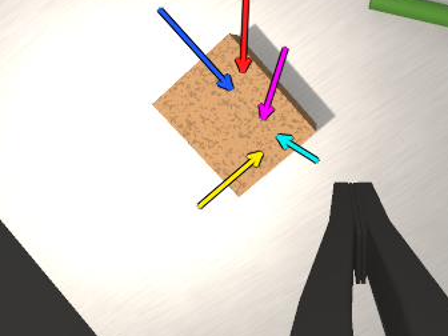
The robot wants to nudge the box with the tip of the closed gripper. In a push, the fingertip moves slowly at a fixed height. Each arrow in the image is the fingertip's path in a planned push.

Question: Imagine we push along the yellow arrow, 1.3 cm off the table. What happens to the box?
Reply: It slides, and turns counterclockwise by about 25° (seen from above).
